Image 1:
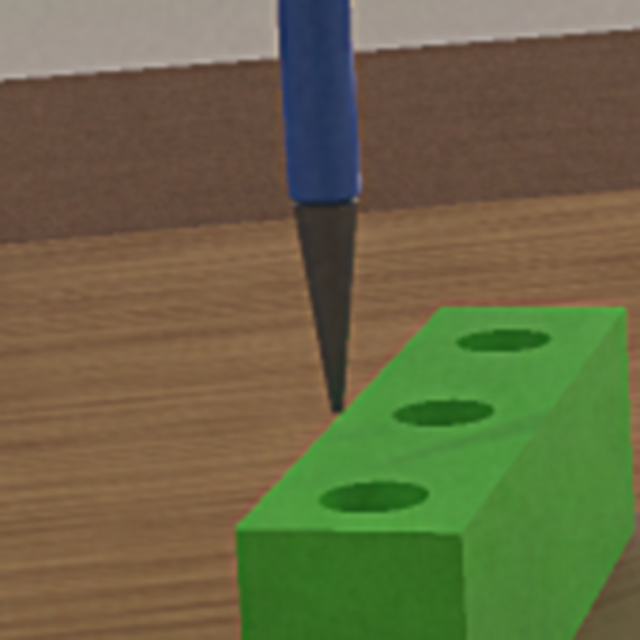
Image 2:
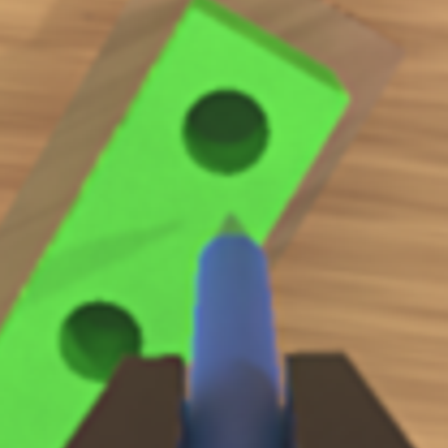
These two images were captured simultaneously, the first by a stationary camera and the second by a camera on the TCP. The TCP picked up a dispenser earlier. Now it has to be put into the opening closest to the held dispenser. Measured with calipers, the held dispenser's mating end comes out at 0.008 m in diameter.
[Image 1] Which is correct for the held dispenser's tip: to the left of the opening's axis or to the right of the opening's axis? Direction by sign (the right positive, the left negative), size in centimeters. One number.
-0.4
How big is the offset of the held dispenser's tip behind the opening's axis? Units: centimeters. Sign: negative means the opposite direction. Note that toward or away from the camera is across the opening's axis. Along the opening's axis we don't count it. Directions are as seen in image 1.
1.1
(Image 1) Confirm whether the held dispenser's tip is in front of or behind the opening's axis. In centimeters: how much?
Behind, 1.1 cm
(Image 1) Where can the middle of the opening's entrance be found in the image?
[373, 497]
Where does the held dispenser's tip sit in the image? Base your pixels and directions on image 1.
[337, 412]
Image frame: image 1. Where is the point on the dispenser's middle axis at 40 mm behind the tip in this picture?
[318, 86]
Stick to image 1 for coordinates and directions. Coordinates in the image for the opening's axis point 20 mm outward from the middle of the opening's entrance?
[364, 333]
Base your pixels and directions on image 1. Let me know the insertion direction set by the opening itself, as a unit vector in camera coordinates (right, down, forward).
[0.05, 0.98, 0.21]
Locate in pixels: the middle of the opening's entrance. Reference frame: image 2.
[225, 132]
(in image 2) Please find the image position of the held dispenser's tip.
[231, 217]
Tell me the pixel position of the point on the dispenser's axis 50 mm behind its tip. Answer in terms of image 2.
[233, 323]
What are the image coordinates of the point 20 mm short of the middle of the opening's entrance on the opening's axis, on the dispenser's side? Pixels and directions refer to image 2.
[226, 158]
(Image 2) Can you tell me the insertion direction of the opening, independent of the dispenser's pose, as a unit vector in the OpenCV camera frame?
[0.04, -0.18, 0.98]
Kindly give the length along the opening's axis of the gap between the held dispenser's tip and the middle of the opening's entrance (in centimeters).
0.8 cm
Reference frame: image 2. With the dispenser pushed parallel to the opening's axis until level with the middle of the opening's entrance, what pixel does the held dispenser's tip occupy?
[231, 205]
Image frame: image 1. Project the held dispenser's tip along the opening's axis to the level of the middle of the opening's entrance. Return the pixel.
[341, 474]
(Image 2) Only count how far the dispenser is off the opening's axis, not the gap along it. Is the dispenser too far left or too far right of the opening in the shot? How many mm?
Right, 1 mm
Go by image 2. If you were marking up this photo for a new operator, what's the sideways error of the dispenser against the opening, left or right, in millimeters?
Right, 1 mm
